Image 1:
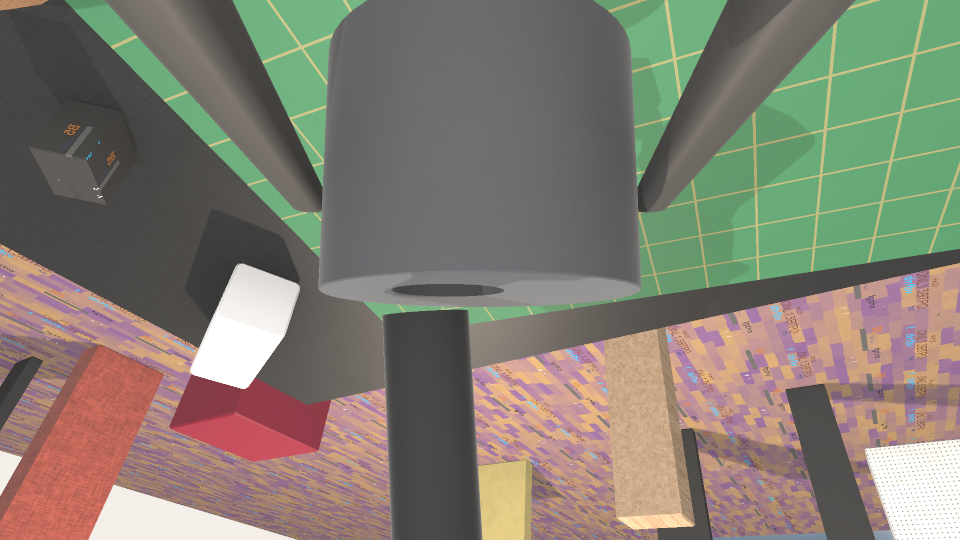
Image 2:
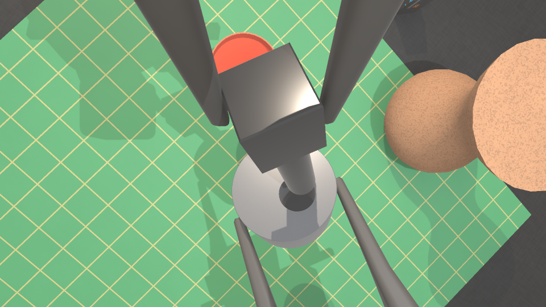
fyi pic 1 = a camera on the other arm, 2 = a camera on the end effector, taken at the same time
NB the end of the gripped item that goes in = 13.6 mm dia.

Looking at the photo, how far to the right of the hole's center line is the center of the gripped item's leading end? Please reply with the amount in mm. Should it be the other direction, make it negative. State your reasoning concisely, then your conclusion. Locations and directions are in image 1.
Tip at (425, 313), hole at (448, 290)
Gap along the axis ≈ 3.1 mm
Pushed straight in, it lands at (425, 293)
Its miss has a component of 22.1 px to the left
Scale that way ≈ 6.46 px/mm
Offset = 22.1 / 6.46 = 3.4 mm
Answer: -3.4

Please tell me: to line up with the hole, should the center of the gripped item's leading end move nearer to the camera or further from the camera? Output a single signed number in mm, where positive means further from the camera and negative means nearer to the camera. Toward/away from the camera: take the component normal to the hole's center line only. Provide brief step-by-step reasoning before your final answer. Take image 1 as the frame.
Image 1: tip at (425, 313), hole at (448, 290)
Image 2: tip at (300, 180), hole at (296, 193)
Let g be the gap along the axis, d the offset away from image 1's camera, and s the offset to the right in image 1
s ≈ -3.4 mm
In image 1 it looks 3.6 mm out along the axis: 0.99 g + 0.11 d = 3.6
In image 2 it looks 5.4 mm out along the axis: 0.25 g + 0.96 d - 0.11 s = 5.4
Solving: g = 3.1 mm, d = 4.4 mm
Answer: -4.4

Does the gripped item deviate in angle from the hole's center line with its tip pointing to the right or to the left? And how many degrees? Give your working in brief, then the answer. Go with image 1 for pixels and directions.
Tip at (425, 313)
30 mm back along its center line: (435, 511)
If it were straight, that would be at (422, 513)
The difference has a component of 13.1 px to the right
At about 6.67 px/mm, that's 13.1 / 6.67 = 2.0 mm
Its rear end leans asin(2.0 / 30) = 4° that way, so its tip points to the left
Answer: 4° left

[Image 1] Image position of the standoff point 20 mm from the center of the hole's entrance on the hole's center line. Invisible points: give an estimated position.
(446, 426)

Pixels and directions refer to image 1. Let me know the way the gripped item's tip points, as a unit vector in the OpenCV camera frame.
[-0.06, -0.99, 0.12]

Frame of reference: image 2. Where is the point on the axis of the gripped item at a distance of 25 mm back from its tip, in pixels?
(293, 162)

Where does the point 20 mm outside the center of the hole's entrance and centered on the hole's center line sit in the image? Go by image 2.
(294, 181)

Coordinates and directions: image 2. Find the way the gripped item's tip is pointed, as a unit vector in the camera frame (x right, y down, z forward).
[0.19, 0.36, 0.92]

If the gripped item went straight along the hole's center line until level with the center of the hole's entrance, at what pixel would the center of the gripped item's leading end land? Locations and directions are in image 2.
(301, 182)

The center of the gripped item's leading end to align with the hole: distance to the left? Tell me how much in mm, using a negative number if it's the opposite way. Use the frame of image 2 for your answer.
2.7

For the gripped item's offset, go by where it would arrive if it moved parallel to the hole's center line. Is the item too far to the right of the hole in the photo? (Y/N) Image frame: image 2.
Y

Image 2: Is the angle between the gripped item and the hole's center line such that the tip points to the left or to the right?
right

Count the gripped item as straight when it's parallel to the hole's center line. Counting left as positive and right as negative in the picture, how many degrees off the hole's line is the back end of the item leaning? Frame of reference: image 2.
4°
